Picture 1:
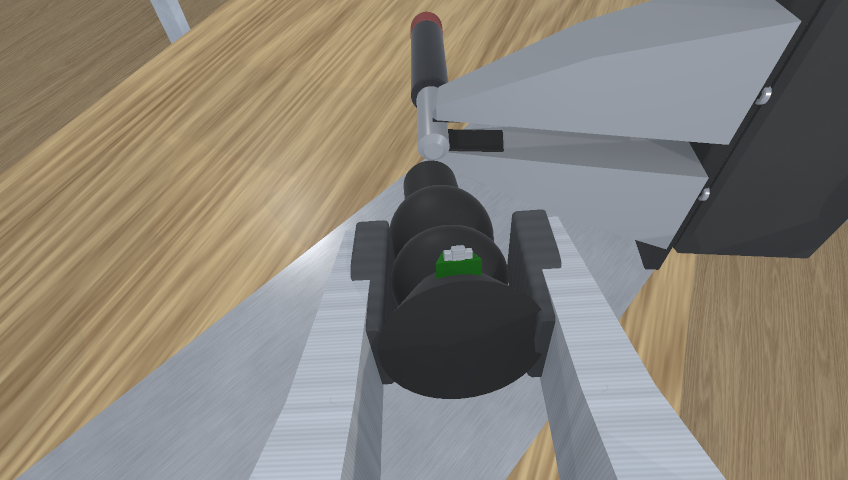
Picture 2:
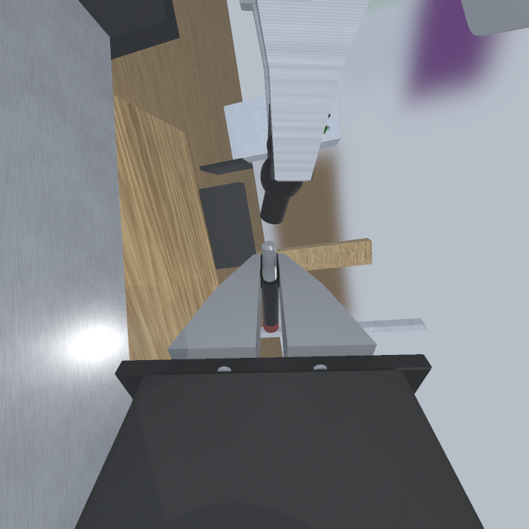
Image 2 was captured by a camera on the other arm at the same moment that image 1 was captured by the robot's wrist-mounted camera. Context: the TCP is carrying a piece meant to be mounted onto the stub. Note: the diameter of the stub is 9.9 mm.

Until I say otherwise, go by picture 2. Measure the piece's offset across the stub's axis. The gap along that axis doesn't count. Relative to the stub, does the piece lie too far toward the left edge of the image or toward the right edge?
It lies too far toward the right edge.

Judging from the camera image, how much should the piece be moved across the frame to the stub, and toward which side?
1.9 mm toward the left

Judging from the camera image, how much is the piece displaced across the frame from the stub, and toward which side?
1.9 mm toward the right

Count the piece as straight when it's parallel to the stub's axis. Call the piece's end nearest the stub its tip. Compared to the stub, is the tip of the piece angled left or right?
Left.

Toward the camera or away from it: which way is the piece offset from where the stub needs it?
Away

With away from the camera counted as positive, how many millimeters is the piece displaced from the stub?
1.7 mm

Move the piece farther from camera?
No

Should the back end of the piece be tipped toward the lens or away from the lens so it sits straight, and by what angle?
Away from the lens, 4°
